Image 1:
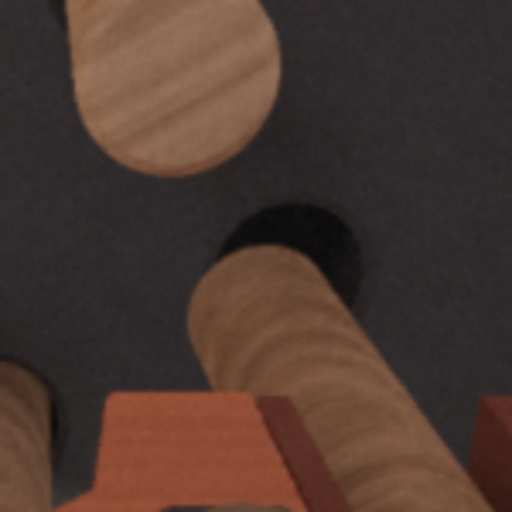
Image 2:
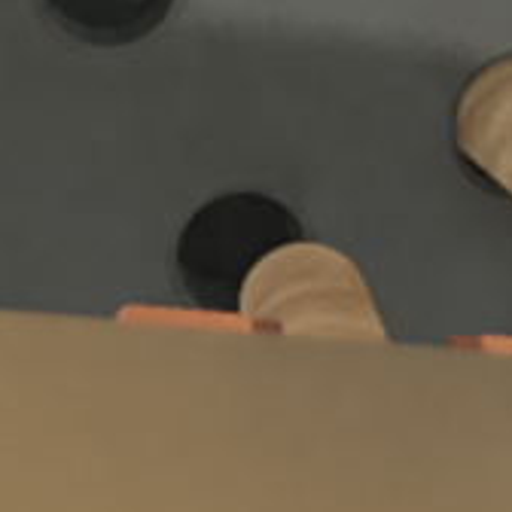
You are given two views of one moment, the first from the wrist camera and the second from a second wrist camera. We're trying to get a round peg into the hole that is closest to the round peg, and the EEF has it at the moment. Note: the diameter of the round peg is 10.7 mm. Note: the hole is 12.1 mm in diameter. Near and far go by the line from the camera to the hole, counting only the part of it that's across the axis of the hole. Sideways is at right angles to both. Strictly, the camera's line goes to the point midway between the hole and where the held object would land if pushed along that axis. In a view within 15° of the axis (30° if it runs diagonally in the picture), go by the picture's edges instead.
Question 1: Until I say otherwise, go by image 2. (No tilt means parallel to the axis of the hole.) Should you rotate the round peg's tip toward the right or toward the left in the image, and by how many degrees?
Toward the left, 4°
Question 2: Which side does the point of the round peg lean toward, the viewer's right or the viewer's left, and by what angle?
The viewer's right, 4°
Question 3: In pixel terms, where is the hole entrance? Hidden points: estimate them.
x=243, y=259
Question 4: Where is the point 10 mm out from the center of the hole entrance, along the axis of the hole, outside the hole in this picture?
x=259, y=294
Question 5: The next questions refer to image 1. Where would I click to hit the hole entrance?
x=289, y=279
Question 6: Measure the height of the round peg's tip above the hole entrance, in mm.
9.3
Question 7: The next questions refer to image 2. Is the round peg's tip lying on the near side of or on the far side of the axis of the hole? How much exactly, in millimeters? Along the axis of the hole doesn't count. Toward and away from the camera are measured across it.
2.5 mm to the far side
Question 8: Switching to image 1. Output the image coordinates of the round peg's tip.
x=256, y=310
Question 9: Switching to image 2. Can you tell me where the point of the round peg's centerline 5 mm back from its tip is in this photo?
x=308, y=320
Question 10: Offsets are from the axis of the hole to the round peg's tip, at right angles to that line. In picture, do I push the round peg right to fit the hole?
No
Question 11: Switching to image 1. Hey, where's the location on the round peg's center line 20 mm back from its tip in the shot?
x=319, y=418
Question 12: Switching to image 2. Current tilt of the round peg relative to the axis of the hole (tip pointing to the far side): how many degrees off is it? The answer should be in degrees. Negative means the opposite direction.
2
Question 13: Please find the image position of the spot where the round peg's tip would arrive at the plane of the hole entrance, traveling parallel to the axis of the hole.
x=285, y=268
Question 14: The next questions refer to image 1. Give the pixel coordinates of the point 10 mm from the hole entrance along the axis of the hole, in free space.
x=308, y=322
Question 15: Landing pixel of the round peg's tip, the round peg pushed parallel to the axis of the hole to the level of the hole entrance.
x=242, y=270
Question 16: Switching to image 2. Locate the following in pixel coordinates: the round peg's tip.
x=302, y=301
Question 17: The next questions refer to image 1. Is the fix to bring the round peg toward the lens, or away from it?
Away from the lens, 2.3 mm.
